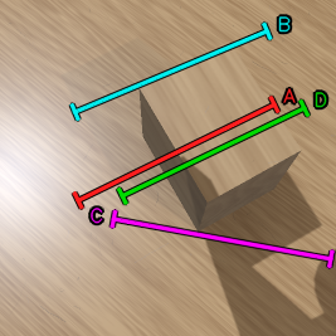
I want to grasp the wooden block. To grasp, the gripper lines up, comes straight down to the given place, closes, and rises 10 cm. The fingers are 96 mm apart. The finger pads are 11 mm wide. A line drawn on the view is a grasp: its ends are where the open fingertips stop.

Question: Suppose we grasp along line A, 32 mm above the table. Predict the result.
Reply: It's held firmly, and lifts cleanly.
